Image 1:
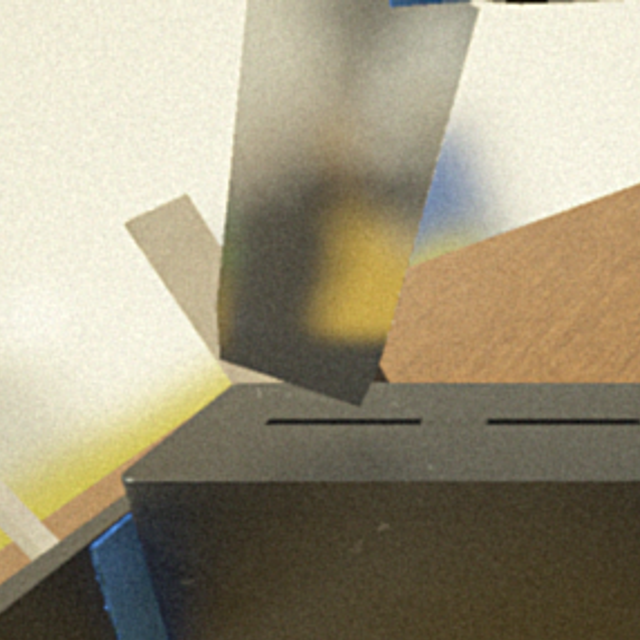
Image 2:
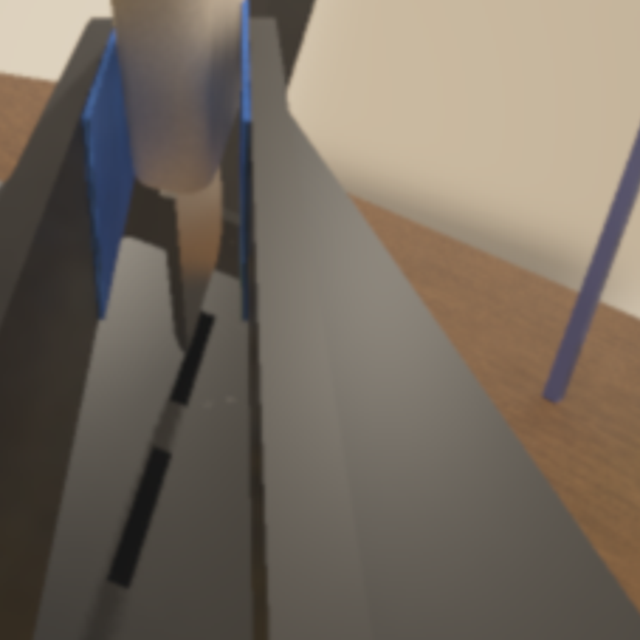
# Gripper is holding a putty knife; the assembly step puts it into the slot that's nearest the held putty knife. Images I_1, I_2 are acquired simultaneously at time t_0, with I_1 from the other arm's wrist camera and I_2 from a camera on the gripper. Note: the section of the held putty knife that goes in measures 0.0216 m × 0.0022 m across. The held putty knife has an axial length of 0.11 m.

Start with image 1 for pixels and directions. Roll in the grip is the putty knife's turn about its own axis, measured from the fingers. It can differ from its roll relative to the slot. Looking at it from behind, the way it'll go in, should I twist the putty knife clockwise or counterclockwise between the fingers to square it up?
counterclockwise

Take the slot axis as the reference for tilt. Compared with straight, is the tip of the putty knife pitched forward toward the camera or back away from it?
The tip is pitched back away from the camera.

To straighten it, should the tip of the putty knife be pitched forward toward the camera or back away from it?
The tip should be pitched forward toward the camera.

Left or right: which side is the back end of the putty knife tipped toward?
Right

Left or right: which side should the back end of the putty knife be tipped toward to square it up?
Left

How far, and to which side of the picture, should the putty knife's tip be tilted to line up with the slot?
16.4° to the right

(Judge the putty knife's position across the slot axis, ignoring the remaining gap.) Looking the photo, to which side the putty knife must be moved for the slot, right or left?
Right
